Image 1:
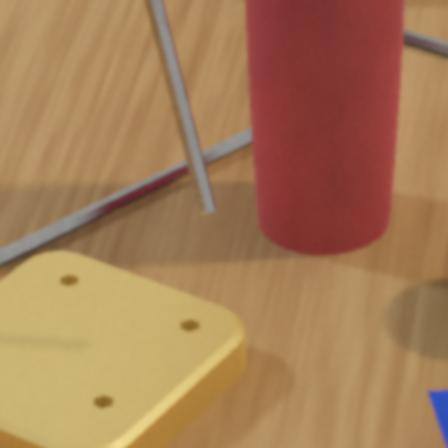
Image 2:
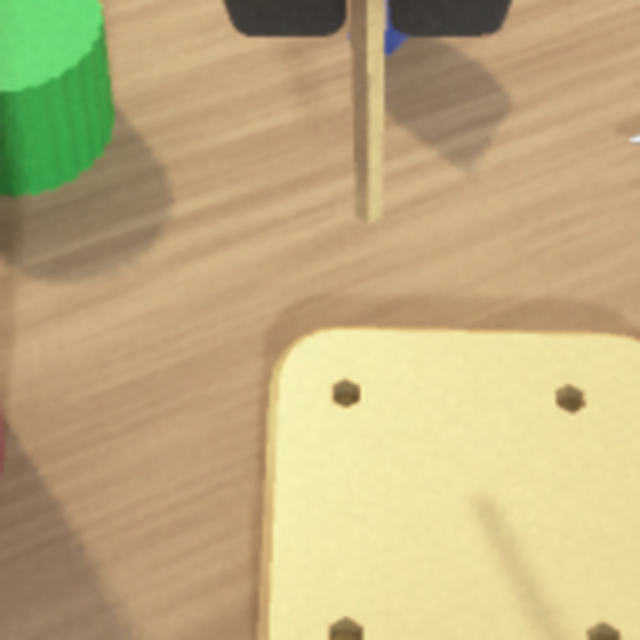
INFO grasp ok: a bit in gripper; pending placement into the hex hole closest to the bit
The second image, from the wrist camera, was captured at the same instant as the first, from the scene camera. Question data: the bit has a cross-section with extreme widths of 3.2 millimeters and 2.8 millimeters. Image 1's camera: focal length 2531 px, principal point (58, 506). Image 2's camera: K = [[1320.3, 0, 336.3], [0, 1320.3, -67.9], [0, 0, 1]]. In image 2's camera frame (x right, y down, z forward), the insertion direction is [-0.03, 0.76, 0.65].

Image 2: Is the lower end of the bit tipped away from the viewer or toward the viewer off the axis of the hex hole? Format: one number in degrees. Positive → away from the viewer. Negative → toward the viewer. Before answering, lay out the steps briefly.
If it were straight, the bit would be seen about 38° from end-on
It's seen about 21° from end-on
Its upper end leans 38 - 21 = 17° toward the viewer, so its lower end points away from the viewer
=> +17

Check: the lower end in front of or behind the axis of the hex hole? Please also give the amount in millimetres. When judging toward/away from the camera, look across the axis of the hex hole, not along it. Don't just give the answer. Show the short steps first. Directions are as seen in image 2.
Image 2: lower end at (368, 210), hex hole at (345, 393)
Image 1: lower end at (208, 211), hex hole at (189, 325)
Let g be the gap along the axis, d the offset away from image 2's camera, and s the offset to the right in image 2
s ≈ 1.0 mm
In image 2 it looks 18.9 mm out along the axis: 0.5 g + 0.86 d - 0.01 s = 18.9
In image 1 it looks 19.6 mm out along the axis: 0.81 g - 0.37 d - 0.45 s = 19.6
Solving: g = 27.5 mm, d = 6.0 mm
=> Behind, 6.0 mm

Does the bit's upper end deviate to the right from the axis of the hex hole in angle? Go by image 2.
No

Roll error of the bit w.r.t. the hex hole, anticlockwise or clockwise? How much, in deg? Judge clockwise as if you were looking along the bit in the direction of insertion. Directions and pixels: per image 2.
Unclear from this view: somewhere between 27° clockwise and 4° anticlockwise. A closer look or another angle would help.
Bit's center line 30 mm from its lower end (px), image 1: (165, 47)
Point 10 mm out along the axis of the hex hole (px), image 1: (188, 280)
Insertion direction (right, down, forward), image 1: [0.06, 0.77, 0.64]
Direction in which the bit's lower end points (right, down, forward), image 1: [0.26, 0.86, 0.43]
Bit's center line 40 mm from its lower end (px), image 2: (367, 37)
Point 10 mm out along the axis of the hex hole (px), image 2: (349, 346)
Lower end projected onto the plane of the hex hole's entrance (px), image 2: (357, 350)
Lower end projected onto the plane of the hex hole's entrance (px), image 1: (212, 339)
